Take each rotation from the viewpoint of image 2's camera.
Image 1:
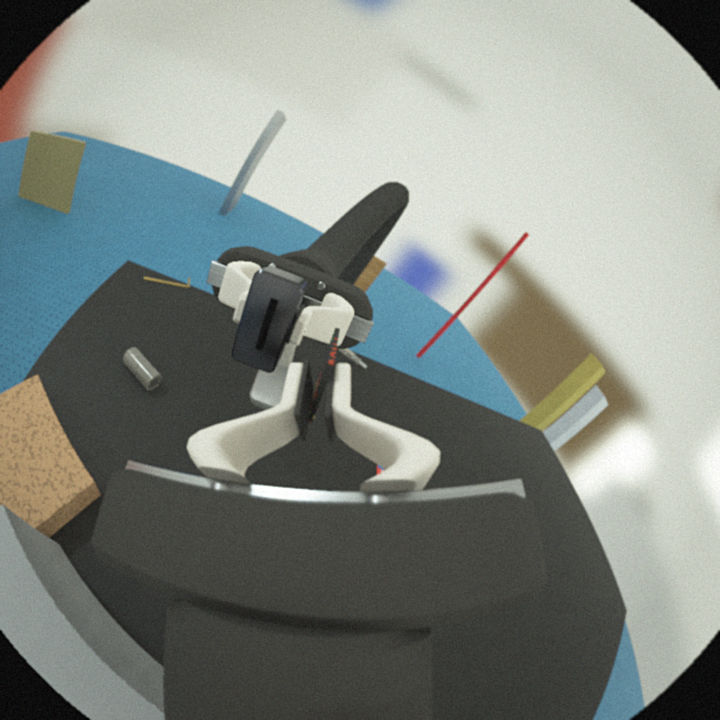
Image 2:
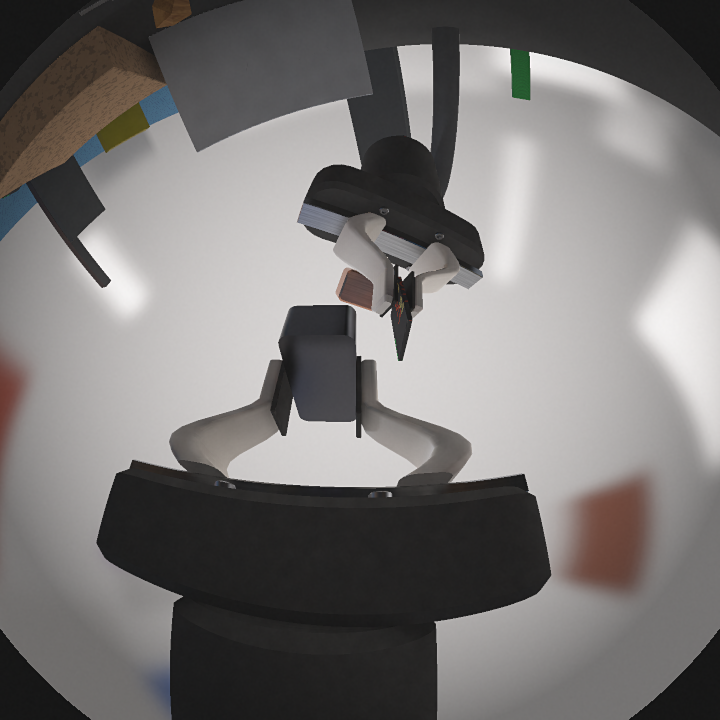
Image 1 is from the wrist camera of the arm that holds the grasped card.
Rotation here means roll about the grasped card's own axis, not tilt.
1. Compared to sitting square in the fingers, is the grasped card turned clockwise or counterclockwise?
counterclockwise

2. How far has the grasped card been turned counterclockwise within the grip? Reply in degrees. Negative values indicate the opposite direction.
+20
